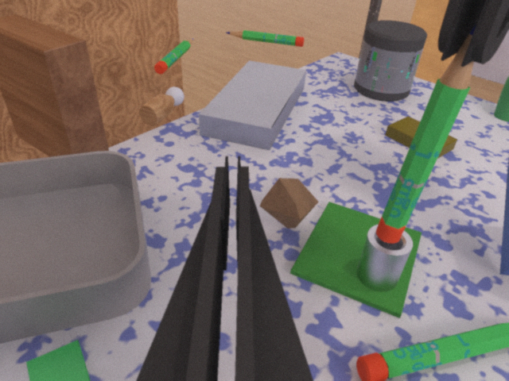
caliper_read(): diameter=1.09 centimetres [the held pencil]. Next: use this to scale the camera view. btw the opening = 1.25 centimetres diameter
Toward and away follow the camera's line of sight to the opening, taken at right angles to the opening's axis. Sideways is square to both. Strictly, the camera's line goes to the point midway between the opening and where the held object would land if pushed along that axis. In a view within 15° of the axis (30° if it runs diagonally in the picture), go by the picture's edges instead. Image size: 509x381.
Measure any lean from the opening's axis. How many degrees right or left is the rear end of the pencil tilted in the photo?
3° right.

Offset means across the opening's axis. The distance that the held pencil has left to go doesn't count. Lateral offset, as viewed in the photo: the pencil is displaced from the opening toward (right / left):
Left

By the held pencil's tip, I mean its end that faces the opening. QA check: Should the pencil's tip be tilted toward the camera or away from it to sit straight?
The tip should be tilted 3° away from the camera.

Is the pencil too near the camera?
Yes

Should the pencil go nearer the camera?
No

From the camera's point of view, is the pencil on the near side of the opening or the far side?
The near side.
